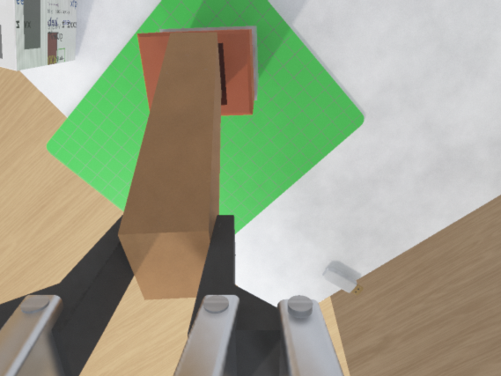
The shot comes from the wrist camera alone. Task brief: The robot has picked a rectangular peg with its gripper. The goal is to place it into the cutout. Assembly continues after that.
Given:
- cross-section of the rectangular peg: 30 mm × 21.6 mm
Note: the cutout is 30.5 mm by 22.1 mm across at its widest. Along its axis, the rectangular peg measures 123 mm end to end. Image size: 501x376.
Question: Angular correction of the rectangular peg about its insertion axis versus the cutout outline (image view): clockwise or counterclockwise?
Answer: counterclockwise
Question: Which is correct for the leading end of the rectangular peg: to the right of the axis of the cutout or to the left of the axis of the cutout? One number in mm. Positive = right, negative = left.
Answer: -1.8
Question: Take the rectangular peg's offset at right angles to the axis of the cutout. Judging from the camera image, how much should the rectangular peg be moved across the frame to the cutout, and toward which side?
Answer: 1.8 mm toward the right
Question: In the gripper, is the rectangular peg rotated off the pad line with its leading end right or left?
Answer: left
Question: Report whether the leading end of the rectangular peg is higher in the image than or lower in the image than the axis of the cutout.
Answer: higher
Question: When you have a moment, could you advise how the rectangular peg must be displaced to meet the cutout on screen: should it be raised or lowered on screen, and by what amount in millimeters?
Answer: Lowered, 6.3 mm
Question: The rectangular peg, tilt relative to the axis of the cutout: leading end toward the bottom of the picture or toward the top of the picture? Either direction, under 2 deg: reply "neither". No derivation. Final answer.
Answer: up
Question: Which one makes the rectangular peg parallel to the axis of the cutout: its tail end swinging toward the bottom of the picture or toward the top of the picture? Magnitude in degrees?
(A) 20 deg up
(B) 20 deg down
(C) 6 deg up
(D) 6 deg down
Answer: A
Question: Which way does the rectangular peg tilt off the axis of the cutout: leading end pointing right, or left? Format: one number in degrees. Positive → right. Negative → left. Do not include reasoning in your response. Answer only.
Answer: -4
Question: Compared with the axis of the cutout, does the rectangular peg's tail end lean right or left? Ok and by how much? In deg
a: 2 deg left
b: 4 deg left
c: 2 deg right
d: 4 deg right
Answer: d
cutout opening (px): (204, 75)
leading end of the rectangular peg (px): (197, 63)
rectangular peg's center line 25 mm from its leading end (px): (194, 89)
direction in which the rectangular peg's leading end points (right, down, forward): [-0.07, -0.72, 0.69]
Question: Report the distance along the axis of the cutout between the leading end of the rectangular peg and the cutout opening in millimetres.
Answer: Hard to tell from nearly end-on: about 3 to 25 mm. A look from the side would help.
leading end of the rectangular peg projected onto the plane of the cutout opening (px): (199, 62)
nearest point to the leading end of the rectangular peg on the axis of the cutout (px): (201, 77)
